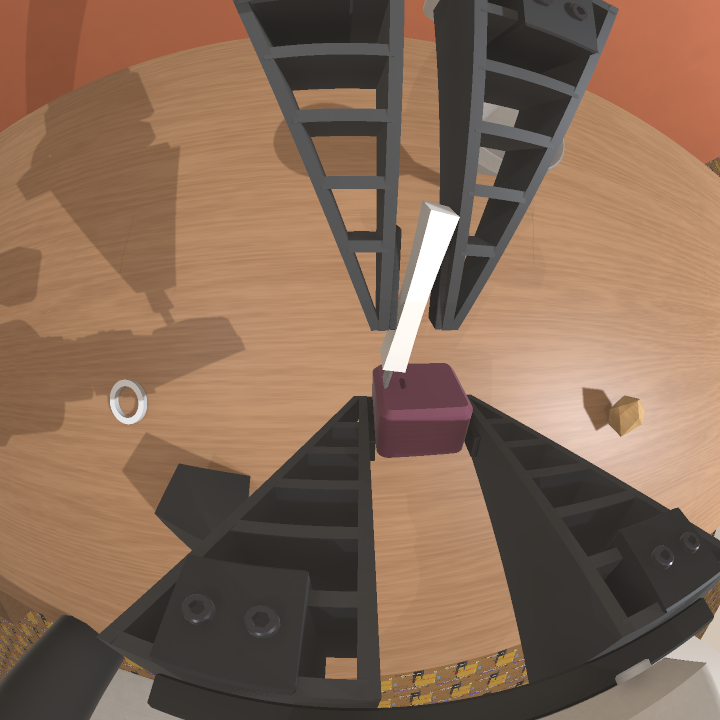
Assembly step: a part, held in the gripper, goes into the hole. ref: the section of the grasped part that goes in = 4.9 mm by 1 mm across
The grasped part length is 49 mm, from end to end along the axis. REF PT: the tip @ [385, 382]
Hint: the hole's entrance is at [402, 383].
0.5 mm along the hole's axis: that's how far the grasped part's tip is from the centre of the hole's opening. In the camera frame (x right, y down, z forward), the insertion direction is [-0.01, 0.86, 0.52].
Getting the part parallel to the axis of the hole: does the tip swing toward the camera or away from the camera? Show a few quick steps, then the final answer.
If it were straight, the part would be seen about 55° from end-on
It's seen about 48° from end-on
Its back end leans 55 - 48 = 7° toward the camera, so its tip points away from the camera
Answer: toward
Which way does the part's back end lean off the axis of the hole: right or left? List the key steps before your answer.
Tip at [385, 382]
30 mm back along its center line: [416, 287]
If it were straight, that would be at [390, 276]
The difference has a component of 26.1 px right
At about 4.38 px/mm, that's 26.1 / 4.38 = 6.0 mm
Its back end leans asin(6.0 / 30) = 12° that way, so its tip points left
Answer: right
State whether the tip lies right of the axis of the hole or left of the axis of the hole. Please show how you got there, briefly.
Tip at [385, 382], hole at [402, 383]
Gap along the axis ≈ 0.5 mm
Pushed straight in, it lands at [384, 384]
Its miss has a component of 17.6 px left
Scale that way ≈ 3.59 px/mm
Offset = 17.6 / 3.59 = 4.9 mm
Answer: left
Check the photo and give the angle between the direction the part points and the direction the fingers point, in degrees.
14 degrees
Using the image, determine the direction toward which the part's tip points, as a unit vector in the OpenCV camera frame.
[-0.19, 0.75, 0.64]
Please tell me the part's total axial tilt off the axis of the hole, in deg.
14 degrees
